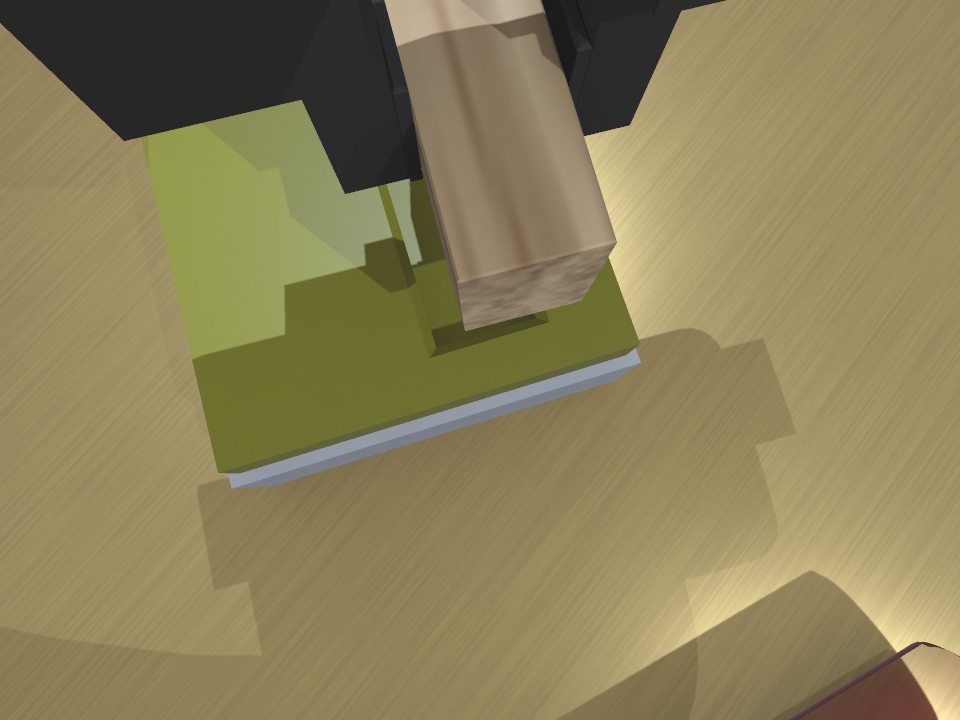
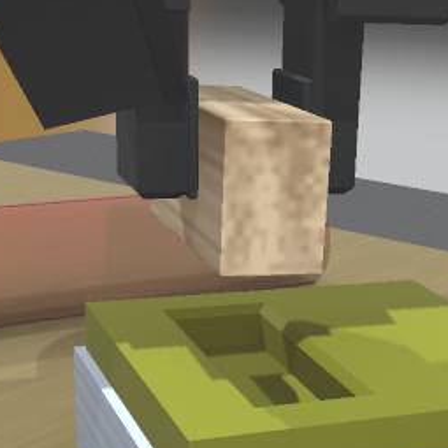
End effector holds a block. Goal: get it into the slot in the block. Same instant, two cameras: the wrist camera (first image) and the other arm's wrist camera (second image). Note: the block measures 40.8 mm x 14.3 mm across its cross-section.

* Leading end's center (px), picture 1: (479, 160)
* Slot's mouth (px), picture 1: (445, 200)
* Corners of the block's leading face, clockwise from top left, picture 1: (385, 31), (492, 4), (581, 301), (465, 331)
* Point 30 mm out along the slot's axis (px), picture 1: (431, 71)
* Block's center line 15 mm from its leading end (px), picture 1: (477, 88)
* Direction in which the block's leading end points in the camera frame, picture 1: [0.02, 0.16, 0.99]
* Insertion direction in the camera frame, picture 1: [0.00, 0.18, 0.98]
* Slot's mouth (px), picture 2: (259, 348)
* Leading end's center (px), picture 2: (228, 241)
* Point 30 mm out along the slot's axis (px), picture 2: (265, 149)
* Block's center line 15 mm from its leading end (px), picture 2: (232, 138)
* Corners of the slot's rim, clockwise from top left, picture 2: (173, 311), (259, 305), (362, 391), (260, 403)
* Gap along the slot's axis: 16 mm
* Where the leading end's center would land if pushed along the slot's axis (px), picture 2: (226, 343)
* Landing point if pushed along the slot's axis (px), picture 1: (478, 214)
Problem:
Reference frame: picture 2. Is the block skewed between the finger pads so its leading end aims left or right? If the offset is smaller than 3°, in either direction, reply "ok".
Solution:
ok
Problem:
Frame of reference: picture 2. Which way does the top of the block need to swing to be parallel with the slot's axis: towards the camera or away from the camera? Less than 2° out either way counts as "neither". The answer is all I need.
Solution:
neither
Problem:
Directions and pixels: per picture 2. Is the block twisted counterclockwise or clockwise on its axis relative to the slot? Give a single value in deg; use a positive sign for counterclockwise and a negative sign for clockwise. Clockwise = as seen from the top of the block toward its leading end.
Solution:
-2
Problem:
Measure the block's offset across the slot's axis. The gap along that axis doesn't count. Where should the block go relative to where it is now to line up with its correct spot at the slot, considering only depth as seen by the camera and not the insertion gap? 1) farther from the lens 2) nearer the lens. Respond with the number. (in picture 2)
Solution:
2
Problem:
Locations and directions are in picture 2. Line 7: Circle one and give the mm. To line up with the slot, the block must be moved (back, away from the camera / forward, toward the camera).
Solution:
Forward, toward the camera, 2 mm
